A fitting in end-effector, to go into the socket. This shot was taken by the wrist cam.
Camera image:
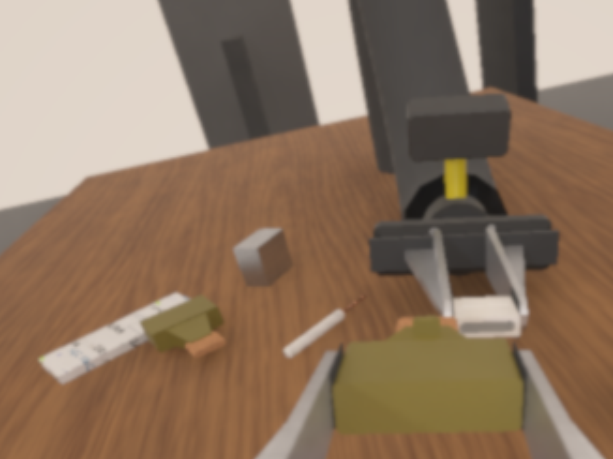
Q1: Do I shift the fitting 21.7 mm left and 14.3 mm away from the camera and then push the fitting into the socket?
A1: Not yet. That move goes the wrong way. Move the fitting 21.7 mm right and 14.3 mm away from the camera. Then push it straight in.
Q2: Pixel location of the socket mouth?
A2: [487, 327]
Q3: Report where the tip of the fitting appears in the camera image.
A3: [427, 322]
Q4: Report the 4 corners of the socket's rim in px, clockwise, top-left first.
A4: [459, 322], [515, 320], [514, 331], [460, 333]
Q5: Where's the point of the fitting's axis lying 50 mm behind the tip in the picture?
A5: [427, 378]
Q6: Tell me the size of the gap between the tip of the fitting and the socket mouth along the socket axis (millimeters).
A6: 20.5 mm
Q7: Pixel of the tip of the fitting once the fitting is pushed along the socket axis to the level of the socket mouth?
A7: [426, 304]
